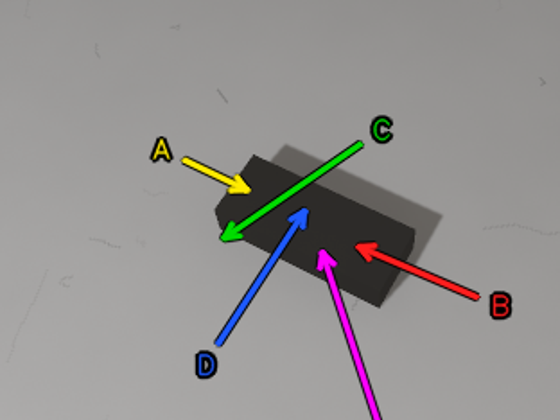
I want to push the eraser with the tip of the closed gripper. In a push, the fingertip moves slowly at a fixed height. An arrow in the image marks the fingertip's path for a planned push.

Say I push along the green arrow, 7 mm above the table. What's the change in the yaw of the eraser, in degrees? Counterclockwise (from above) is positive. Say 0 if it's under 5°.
45
